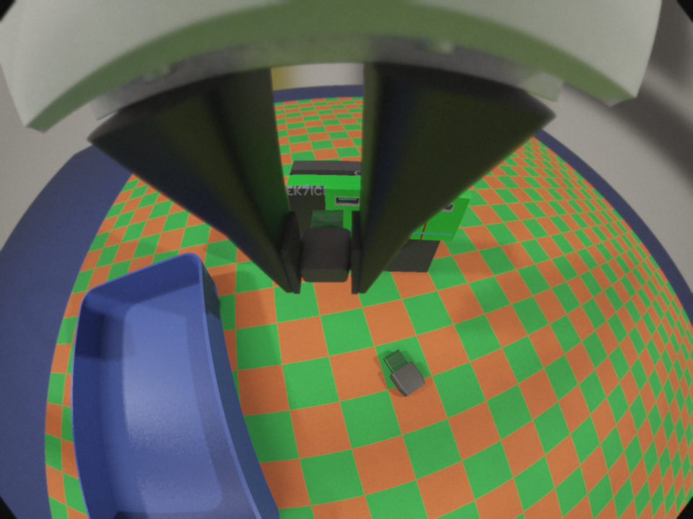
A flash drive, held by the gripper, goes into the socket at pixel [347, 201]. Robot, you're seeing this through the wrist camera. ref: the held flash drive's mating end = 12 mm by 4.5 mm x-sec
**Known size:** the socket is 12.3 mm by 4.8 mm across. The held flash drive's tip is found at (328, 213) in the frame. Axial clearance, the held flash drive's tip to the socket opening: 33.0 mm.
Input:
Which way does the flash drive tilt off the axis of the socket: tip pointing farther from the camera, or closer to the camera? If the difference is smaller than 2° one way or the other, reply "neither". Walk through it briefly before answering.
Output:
If it were straight, the flash drive would be seen about 40° from end-on
It's seen about 43° from end-on
Its tail end leans 43 - 40 = 3° farther from the camera, so its tip points closer to the camera
Answer: closer

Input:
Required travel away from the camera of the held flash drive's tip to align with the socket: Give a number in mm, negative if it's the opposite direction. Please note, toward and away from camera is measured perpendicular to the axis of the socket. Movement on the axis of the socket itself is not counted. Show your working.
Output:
Tip at (328, 213), socket at (347, 201)
Gap along the axis ≈ 33.0 mm
Pushed straight in, it lands at (333, 171)
Its miss has a component of 29.3 px closer to the camera
Scale that way ≈ 1.59 px/mm
Offset = 29.3 / 1.59 = 18.4 mm
Answer: 18.4

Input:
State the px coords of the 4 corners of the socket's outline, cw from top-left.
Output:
(335, 197), (359, 198), (358, 205), (335, 204)

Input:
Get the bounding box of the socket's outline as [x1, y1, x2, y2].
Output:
[335, 197, 359, 205]

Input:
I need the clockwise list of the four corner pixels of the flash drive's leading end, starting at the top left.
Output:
(312, 209), (343, 209), (343, 217), (314, 218)

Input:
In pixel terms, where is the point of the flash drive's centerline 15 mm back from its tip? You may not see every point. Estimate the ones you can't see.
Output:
(326, 242)

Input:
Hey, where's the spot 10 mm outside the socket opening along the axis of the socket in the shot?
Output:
(347, 213)

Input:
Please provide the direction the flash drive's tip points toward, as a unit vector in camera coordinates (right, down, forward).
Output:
[0.00, -0.79, 0.61]

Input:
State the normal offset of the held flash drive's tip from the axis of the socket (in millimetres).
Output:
20.2
